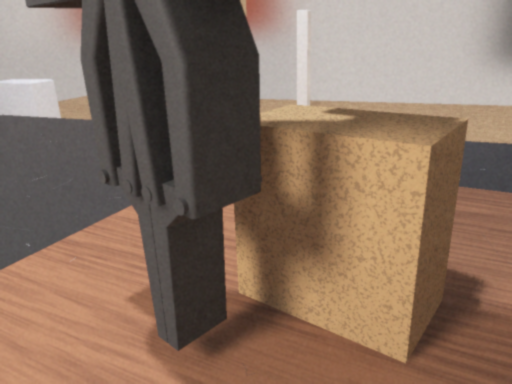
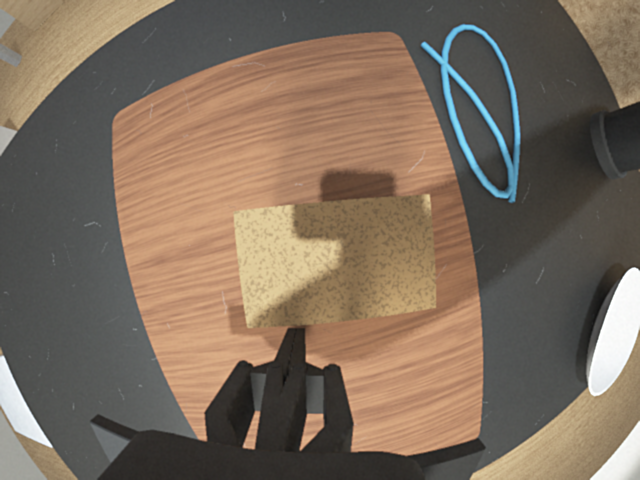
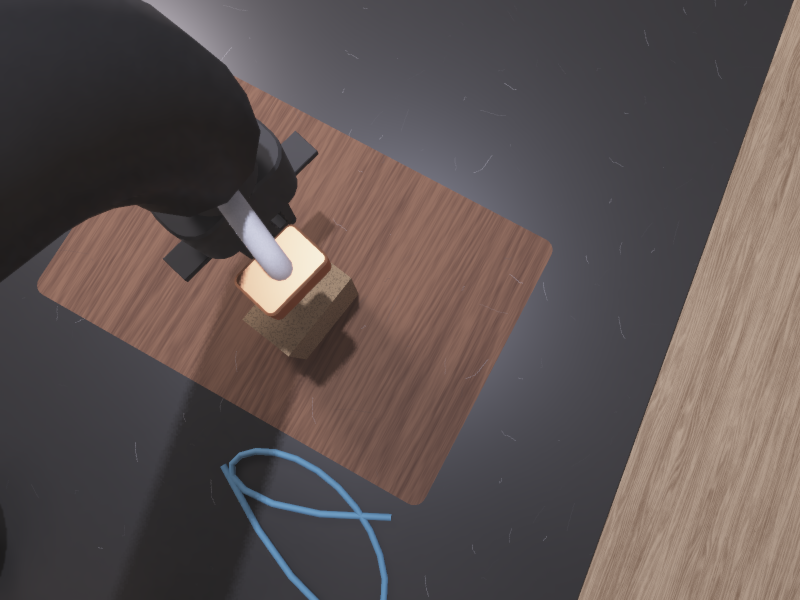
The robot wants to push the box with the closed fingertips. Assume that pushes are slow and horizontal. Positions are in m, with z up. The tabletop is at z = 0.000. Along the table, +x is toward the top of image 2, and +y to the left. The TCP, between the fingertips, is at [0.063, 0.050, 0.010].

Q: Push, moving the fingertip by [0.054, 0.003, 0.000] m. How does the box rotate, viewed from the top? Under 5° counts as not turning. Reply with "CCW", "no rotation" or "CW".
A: CW

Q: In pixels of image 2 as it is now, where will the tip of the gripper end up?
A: [289, 263]

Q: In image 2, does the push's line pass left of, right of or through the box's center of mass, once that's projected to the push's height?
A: Left of it
